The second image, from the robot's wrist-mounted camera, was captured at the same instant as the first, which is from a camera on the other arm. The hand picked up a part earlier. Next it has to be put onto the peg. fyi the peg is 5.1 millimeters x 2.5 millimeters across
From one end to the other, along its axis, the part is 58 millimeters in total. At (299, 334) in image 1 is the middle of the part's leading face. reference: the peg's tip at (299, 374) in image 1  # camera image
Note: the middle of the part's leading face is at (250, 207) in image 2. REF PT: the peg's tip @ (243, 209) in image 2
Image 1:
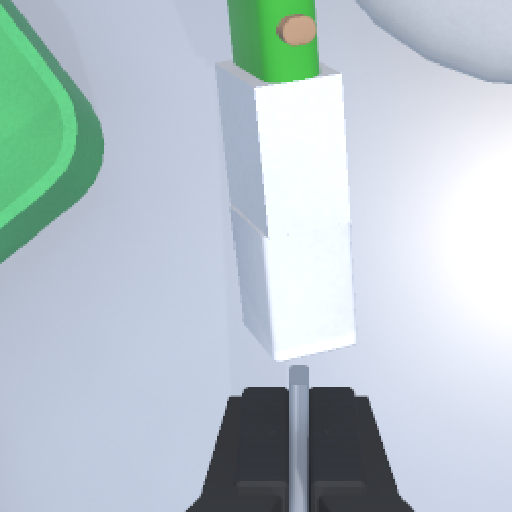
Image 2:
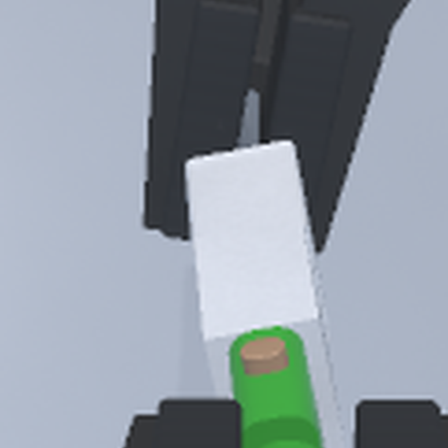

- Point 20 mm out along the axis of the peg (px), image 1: (299, 226)
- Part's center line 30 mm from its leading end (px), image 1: (276, 77)
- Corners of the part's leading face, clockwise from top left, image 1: (242, 323), (320, 306), (360, 345), (276, 365)
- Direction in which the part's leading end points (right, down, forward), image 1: [0.08, 0.87, 0.49]
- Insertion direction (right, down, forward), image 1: [0.00, 0.84, 0.54]
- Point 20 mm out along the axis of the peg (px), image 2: (242, 307)
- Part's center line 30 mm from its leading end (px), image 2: (275, 392)
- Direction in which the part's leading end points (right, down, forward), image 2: [-0.08, -0.59, 0.81]
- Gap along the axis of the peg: 8 mm
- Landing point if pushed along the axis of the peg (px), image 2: (251, 171)
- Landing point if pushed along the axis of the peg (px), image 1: (298, 391)
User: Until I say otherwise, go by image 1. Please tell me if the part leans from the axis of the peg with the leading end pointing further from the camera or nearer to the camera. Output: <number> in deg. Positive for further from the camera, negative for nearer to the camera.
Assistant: -3
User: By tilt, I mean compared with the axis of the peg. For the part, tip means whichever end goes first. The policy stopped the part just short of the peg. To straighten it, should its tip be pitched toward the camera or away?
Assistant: Its tip should be pitched away from the camera.
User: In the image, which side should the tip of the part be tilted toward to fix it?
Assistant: Left
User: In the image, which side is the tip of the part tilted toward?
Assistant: Right
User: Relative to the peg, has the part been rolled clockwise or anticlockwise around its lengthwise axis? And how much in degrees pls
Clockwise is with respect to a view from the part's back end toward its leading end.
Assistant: Anticlockwise, 20°
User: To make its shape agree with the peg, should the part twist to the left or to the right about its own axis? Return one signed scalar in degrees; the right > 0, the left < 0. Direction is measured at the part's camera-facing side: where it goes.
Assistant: -20
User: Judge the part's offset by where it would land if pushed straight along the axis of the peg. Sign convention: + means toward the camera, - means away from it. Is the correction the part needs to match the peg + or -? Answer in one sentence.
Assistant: The correction is -.
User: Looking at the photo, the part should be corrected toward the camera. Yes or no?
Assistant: No
